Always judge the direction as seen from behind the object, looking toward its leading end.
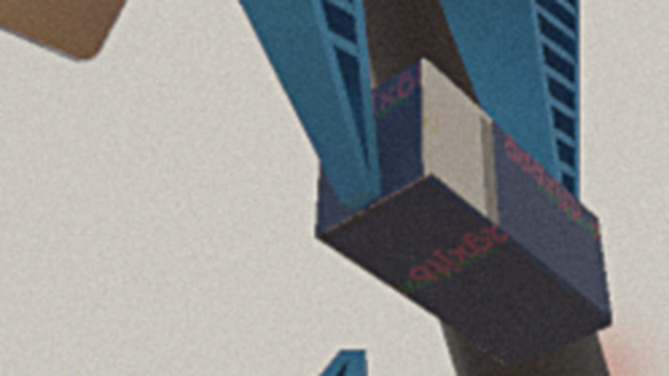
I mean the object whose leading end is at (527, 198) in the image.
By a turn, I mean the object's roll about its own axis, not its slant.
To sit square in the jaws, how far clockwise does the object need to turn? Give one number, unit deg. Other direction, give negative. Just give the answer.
17
